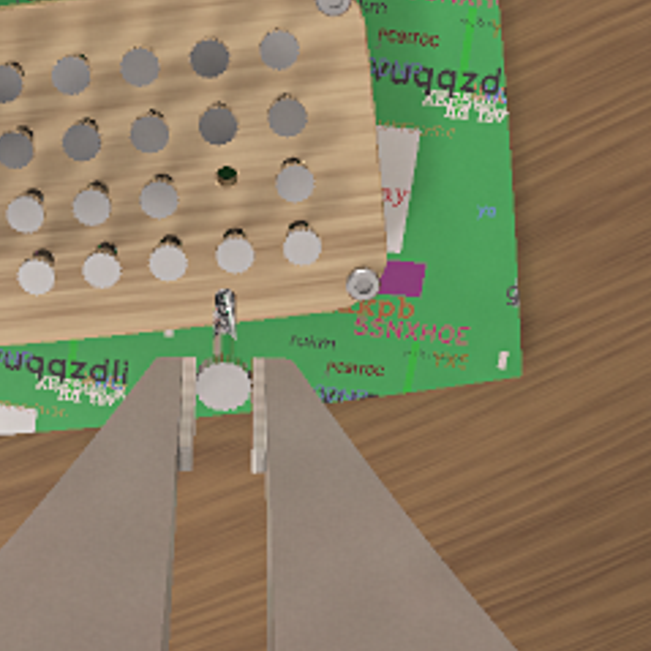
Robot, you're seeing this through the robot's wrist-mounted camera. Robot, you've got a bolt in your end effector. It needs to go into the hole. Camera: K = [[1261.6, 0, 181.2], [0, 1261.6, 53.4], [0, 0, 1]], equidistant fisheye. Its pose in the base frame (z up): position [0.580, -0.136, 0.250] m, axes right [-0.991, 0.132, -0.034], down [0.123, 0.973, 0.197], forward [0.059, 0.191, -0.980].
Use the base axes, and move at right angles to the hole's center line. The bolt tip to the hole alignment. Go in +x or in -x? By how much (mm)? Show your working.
Move right ≈ 0.3 mm, along [-0.99, 0.12, 0.00]
Move away from the camera ≈ 0.0 mm, along [0.12, 0.99, 0.00]
x: 0.3 × -0.99 + 0.0 × 0.12 = -0.3 mm
Answer: 0.3 mm -x
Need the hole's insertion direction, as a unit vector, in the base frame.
[0.00, 0.00, -1.00]
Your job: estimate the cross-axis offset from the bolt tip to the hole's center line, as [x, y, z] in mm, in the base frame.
[-0.3, 0.1, 0.0]
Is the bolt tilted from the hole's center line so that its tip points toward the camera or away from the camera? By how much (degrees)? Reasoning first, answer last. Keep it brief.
If it were straight, the bolt would be seen about 22° from end-on
It's seen about 26° from end-on
Its back end leans 26 - 22 = 4° away from the camera, so its tip points toward the camera
Answer: 4° toward
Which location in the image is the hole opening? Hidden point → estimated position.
[226, 177]
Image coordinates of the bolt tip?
[225, 297]
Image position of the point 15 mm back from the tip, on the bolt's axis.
[224, 346]
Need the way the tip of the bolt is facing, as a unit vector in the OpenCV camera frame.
[0.04, -0.26, 0.97]
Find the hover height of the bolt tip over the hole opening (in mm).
59.7
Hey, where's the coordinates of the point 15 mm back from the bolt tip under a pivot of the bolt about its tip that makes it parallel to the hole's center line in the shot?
[225, 339]
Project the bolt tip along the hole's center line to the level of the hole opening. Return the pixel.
[225, 177]
